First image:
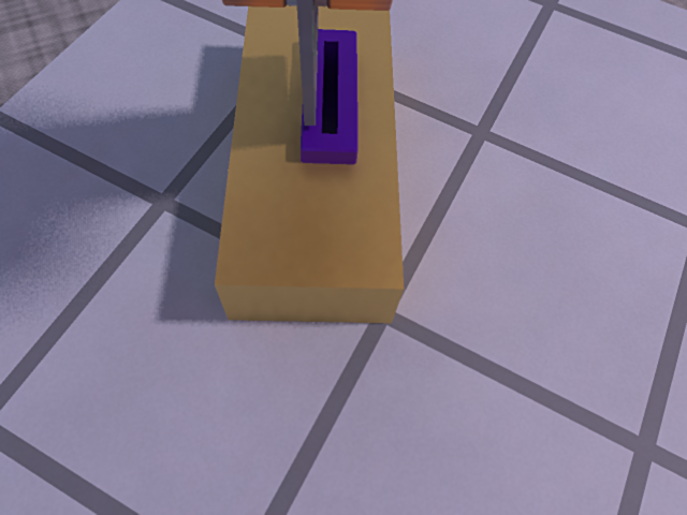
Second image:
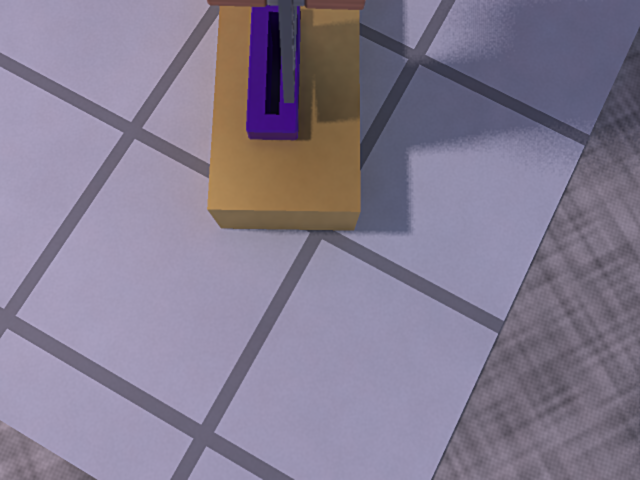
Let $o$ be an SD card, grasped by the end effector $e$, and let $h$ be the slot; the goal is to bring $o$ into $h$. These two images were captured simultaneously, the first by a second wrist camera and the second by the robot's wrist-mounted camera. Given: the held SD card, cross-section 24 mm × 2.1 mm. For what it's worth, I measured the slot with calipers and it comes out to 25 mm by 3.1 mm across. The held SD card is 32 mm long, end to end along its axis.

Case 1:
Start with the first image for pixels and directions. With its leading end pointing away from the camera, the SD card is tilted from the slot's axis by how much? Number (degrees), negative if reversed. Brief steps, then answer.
If it were straight, the SD card would be seen about 46° from end-on
It's seen about 38° from end-on
Its rear end leans 46 - 38 = 8° toward the camera, so its leading end points away from the camera
Answer: 8
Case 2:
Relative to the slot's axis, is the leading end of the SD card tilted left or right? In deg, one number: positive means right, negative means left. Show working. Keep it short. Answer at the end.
Leading end at (311, 73)
10 mm back along its center line: (310, 37)
If it were straight, that would be at (311, 32)
The difference has a component of 0.9 px left
At about 5.54 px/mm, that's 0.9 / 5.54 = 0.2 mm
Its rear end leans asin(0.2 / 10) = 1° that way, so its leading end points right
Answer: 1
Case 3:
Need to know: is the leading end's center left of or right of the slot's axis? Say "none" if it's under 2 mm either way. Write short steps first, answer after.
Leading end at (311, 73), slot at (330, 85)
Gap along the axis ≈ 2.7 mm
Pushed straight in, it lands at (311, 83)
Its miss has a component of 18.9 px left
Scale that way ≈ 4.95 px/mm
Offset = 18.9 / 4.95 = 3.8 mm
Answer: left
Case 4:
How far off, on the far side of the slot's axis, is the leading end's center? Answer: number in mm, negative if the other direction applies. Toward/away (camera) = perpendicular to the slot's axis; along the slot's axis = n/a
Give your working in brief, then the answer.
The first image: leading end at (311, 73), slot at (330, 85)
The second image: leading end at (290, 55), slot at (273, 62)
Let g be the gap along the axis, d the offset away from the first image's camera, and s the offset to the right in the first image
s ≈ -3.8 mm
In the first image it looks 2.0 mm out along the axis: 0.7 g + 0.71 d + 0.02 s = 2.0
In the second image it looks 0.8 mm out along the axis: 0.53 g - 0.84 d + 0.12 s = 0.8
Solving: g = 2.7 mm, d = 0.2 mm
Answer: 0.2
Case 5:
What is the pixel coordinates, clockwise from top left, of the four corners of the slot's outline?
(324, 40), (338, 41), (337, 134), (321, 133)
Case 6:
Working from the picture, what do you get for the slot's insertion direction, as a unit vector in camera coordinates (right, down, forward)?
[-0.05, 0.46, 0.89]
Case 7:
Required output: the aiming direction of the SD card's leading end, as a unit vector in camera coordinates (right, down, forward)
[-0.03, 0.34, 0.94]
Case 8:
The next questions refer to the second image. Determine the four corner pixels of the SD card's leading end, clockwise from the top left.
(287, 11), (296, 11), (294, 103), (284, 103)
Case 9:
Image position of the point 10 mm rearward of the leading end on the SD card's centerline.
(289, 21)
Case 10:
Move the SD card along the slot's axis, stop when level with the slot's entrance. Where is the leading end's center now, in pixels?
(291, 62)
